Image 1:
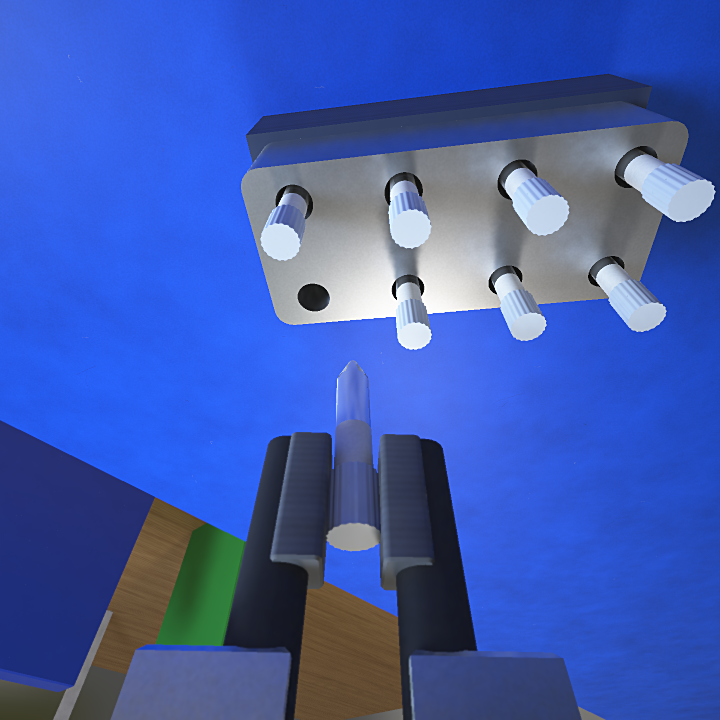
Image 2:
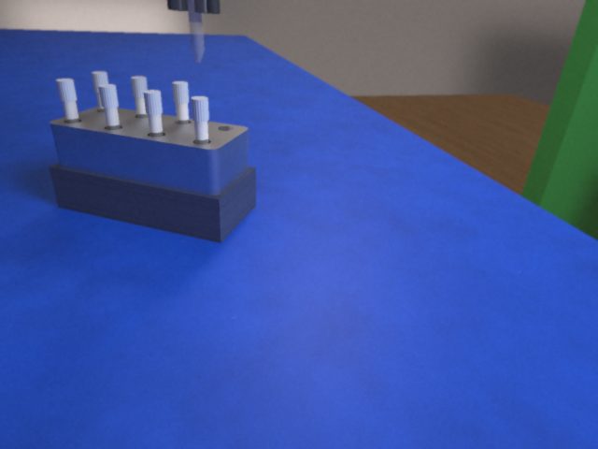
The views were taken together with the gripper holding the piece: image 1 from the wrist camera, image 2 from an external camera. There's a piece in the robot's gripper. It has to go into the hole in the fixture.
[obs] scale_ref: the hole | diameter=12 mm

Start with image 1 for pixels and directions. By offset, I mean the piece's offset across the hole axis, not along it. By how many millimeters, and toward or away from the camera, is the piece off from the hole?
8.3 mm toward the camera.
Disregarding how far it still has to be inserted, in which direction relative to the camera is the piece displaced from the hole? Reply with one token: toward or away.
toward
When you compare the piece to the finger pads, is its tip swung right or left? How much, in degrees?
Left, 2°
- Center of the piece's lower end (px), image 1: (352, 363)
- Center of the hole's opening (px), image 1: (313, 297)
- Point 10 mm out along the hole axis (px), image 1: (311, 312)
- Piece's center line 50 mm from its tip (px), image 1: (354, 530)
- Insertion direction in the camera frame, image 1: [0.01, -0.64, 0.77]
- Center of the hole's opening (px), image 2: (225, 128)
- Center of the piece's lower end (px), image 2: (198, 62)
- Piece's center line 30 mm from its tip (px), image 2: (195, 13)
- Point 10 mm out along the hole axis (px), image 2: (224, 114)
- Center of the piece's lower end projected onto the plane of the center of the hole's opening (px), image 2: (202, 127)
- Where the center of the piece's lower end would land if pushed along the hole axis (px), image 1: (355, 283)
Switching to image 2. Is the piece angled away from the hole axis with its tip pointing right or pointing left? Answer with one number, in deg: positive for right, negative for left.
1
